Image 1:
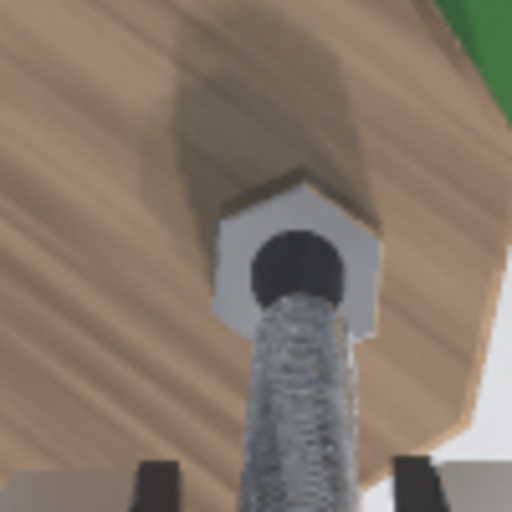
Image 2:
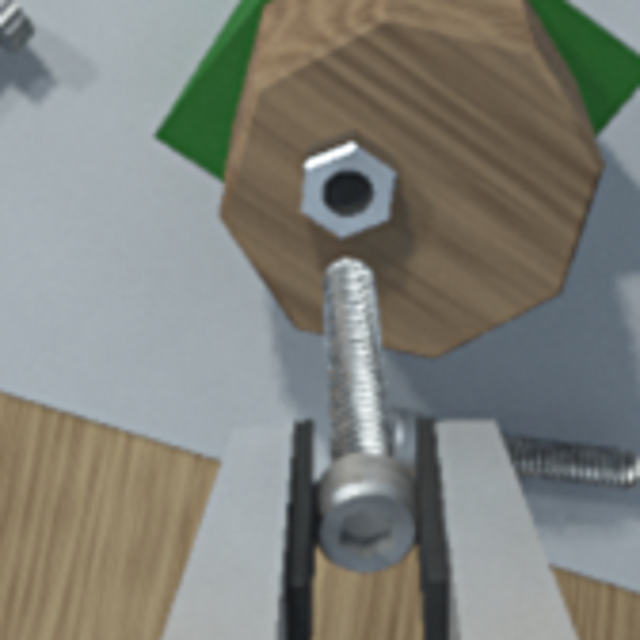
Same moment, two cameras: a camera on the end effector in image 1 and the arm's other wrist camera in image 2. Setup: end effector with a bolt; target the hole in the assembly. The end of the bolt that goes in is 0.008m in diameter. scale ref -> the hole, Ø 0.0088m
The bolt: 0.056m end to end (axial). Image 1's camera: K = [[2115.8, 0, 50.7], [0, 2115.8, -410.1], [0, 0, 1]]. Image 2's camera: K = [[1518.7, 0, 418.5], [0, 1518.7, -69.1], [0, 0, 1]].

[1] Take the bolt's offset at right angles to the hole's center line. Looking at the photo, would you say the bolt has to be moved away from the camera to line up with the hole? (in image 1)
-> Yes

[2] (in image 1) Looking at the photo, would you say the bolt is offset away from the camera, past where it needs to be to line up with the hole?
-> No

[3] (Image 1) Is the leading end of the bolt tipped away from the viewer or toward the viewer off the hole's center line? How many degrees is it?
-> 0.0°

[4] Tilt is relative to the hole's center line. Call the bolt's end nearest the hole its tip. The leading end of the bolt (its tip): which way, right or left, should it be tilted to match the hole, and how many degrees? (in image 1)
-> Left, 2.2°

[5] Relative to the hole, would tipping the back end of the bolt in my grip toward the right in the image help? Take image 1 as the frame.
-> Yes
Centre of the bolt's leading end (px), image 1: [303, 342]
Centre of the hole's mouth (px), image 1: [298, 278]
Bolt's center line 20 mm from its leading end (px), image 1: [301, 436]
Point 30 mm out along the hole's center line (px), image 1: [309, 394]
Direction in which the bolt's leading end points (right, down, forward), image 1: [0.13, 0.02, 0.99]
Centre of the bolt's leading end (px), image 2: [348, 281]
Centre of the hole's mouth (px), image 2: [347, 193]
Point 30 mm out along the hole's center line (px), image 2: [347, 287]
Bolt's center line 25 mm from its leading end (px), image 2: [356, 377]
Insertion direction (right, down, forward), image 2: [-0.04, -0.29, 0.95]
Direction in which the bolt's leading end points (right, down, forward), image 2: [-0.08, -0.29, 0.95]
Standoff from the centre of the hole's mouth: 25 mm
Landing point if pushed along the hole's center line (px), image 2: [348, 205]
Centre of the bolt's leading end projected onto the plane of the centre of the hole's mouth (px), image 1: [295, 253]

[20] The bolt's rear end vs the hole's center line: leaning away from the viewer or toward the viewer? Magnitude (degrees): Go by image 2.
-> 0.1° toward

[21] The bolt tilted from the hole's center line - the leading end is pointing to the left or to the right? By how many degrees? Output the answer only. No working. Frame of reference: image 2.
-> 2.2° left
